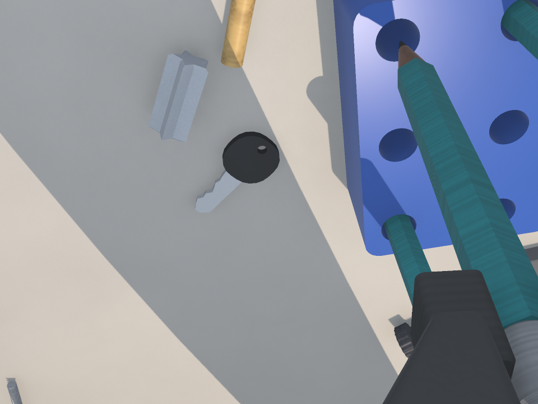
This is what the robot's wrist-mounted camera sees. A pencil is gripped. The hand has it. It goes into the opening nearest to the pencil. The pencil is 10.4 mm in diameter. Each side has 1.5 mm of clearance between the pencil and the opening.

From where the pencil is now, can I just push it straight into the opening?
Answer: No. Tilt the pencil's rear end 5° right, pivoting on its leading end. Shift the pencil 1 mm down in the image. Then slide it straight in.
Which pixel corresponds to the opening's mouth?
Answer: x=397, y=40
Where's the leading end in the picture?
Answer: x=400, y=42
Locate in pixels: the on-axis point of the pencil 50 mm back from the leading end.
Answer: x=437, y=128
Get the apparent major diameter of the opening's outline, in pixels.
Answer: 47 px
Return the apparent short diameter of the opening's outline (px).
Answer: 40 px
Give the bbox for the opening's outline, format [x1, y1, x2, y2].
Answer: [375, 18, 419, 61]
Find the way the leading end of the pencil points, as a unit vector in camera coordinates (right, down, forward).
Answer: [0.02, -0.60, 0.80]
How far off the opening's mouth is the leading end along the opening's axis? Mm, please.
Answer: 4 mm
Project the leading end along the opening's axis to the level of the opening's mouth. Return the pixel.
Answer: x=397, y=36
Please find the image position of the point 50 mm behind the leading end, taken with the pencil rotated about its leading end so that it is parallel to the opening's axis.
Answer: x=457, y=131
